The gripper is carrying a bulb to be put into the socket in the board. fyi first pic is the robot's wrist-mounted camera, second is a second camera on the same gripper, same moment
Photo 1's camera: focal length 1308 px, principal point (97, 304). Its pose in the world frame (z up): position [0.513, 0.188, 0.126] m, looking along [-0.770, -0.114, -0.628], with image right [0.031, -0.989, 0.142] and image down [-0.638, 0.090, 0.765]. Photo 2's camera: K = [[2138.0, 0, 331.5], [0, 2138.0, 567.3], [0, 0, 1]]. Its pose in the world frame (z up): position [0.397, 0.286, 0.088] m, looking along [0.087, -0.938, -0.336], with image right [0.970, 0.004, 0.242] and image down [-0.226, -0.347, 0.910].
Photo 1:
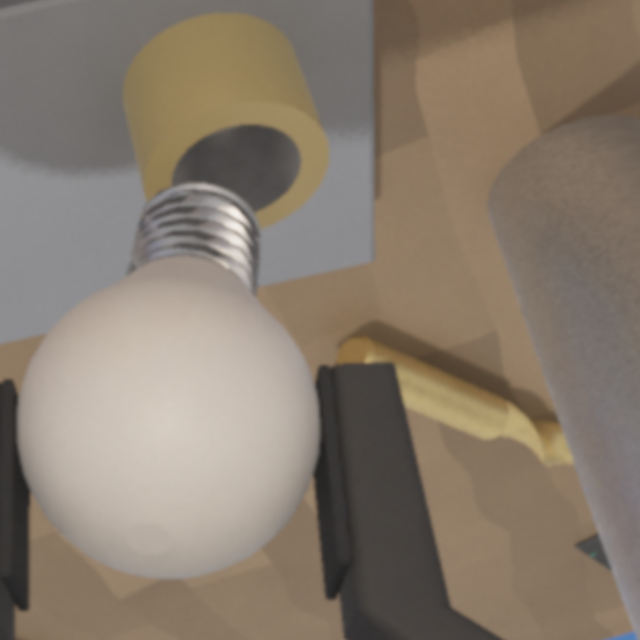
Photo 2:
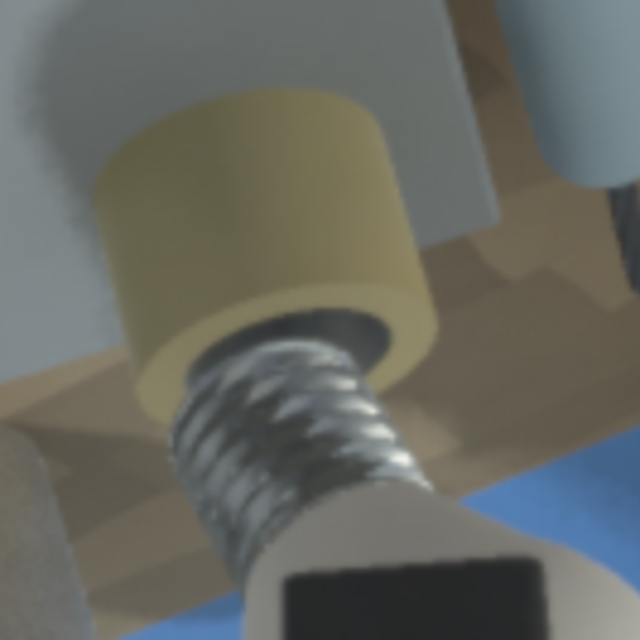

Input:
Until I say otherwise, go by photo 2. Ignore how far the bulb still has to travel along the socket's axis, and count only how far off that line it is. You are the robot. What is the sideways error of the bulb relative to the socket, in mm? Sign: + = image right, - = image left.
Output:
-3 mm
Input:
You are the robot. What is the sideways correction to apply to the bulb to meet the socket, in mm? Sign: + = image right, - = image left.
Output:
+3 mm
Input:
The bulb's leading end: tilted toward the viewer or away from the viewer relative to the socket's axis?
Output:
away
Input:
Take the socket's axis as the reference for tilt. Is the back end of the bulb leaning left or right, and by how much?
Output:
Right, 12°
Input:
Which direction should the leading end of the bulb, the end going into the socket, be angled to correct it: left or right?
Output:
right
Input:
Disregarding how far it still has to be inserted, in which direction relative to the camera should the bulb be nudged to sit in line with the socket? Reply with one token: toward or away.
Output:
away
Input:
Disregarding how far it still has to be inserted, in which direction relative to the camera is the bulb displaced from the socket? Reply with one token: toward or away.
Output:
toward
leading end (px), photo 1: (199, 231)
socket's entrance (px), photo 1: (236, 173)
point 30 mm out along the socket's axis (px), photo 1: (301, 389)
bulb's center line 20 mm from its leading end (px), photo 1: (180, 349)
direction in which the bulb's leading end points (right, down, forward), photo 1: [0.16, -0.62, 0.77]
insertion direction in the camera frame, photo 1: [-0.14, -0.76, 0.63]
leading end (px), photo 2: (261, 413)
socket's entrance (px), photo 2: (288, 362)
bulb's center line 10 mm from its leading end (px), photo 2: (324, 519)
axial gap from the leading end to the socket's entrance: 5 mm
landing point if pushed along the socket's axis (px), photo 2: (242, 339)
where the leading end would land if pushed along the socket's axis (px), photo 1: (190, 195)
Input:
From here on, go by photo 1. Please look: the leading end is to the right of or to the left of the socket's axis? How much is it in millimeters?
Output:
6 mm left
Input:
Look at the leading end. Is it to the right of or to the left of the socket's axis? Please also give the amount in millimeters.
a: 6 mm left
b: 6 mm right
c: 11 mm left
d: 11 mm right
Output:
a
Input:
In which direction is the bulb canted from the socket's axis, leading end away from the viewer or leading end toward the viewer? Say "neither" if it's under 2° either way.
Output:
away
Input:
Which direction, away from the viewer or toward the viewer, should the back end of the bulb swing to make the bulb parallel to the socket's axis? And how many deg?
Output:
16° away
